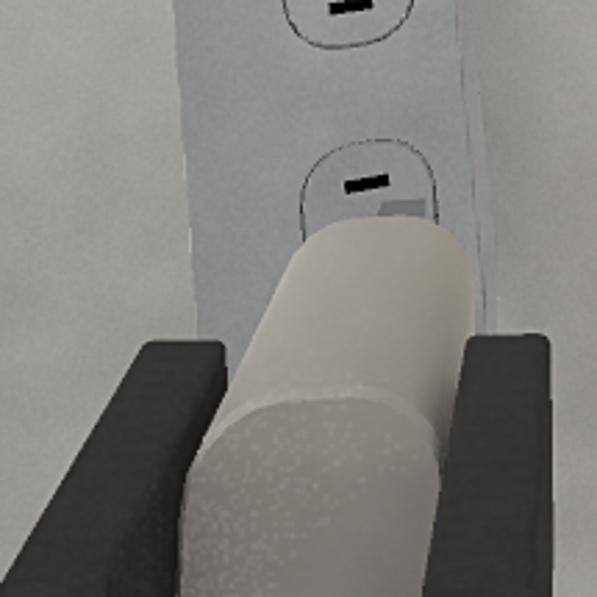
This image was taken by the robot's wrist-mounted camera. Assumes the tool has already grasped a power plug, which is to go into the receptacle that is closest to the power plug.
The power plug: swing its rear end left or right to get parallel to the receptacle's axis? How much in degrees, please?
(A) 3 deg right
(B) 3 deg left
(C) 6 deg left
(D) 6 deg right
A
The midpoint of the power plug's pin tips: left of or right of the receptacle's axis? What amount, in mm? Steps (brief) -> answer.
Tip at (403, 252), receptacle at (371, 227)
Gap along the axis ≈ 8.8 mm
Pushed straight in, it lands at (411, 213)
Its miss has a component of 36.2 px right
Scale that way ≈ 6.55 px/mm
Offset = 36.2 / 6.55 = 5.5 mm
Answer: 5.5 mm right
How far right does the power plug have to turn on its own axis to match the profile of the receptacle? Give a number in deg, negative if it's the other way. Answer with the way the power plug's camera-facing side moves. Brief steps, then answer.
Across its tip, its midline runs from (381, 254) to (425, 251)
Matched to the receptacle, that would run from (381, 256) to (425, 248)
So it's rolled about 6° right
Answer: -6
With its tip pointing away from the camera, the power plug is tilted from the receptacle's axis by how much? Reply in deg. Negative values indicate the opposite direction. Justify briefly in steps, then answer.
Tip at (403, 252)
30 mm back along its center line: (355, 428)
If it were straight, that would be at (365, 447)
The difference has a component of 16.3 px toward the camera
At about 10.29 px/mm, that's 16.3 / 10.29 = 1.6 mm
Its rear end leans asin(1.6 / 30) = 3° that way, so its tip points away from the camera
Answer: 3
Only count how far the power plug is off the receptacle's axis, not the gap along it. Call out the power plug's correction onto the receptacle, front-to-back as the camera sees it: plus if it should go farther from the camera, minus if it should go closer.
+2.9 mm
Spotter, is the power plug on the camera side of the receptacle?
Yes
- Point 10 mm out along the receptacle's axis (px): (358, 274)
